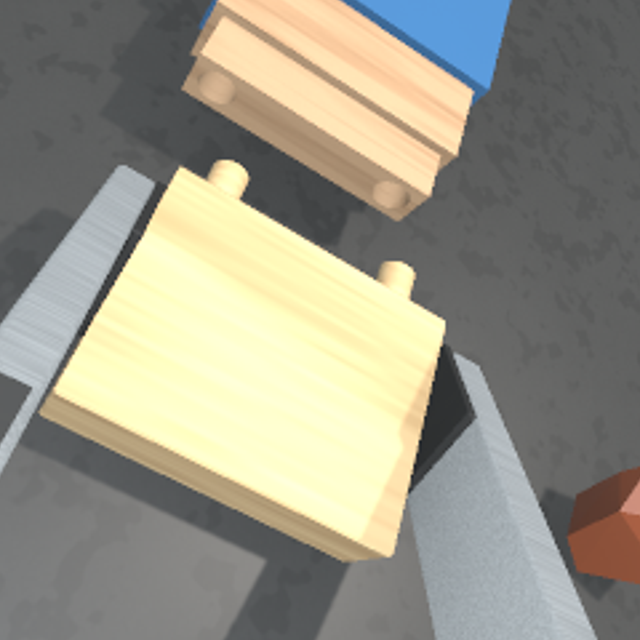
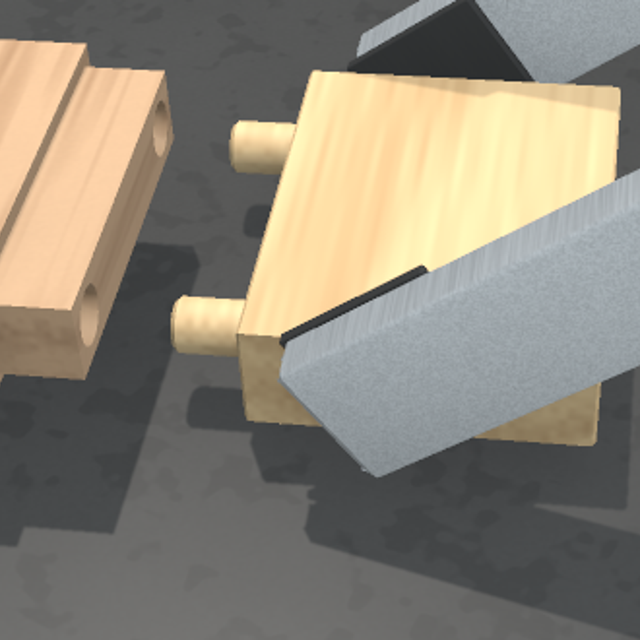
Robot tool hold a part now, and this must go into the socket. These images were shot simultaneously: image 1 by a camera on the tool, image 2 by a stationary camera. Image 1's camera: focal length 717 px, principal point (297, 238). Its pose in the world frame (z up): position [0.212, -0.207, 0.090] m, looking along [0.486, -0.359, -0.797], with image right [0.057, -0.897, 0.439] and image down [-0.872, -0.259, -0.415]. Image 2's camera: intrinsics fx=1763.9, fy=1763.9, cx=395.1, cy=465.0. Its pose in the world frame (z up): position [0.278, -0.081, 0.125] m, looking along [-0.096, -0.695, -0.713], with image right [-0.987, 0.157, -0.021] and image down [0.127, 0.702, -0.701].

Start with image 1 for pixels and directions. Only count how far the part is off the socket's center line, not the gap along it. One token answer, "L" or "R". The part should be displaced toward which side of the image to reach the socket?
L
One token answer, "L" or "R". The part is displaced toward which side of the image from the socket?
R
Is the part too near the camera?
No
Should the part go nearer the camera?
Yes
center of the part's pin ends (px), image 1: (317, 221)
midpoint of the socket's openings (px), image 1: (306, 143)
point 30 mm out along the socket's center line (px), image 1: (245, 283)
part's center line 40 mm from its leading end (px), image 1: (238, 426)
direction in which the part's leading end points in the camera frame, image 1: [0.31, -0.76, 0.57]
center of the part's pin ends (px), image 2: (206, 230)
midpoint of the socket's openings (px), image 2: (127, 216)
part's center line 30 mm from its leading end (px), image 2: (450, 245)
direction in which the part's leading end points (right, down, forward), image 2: [-0.99, -0.08, 0.10]
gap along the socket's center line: 6.6 mm
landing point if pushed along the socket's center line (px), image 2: (154, 226)
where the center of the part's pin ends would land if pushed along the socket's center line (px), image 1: (327, 195)
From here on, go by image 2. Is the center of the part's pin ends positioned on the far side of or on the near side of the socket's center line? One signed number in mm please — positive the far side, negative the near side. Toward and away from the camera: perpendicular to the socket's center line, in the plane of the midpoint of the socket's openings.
12.9
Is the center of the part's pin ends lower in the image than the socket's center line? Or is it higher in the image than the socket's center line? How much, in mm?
lower, 1.1 mm
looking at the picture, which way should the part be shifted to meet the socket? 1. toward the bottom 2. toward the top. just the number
2
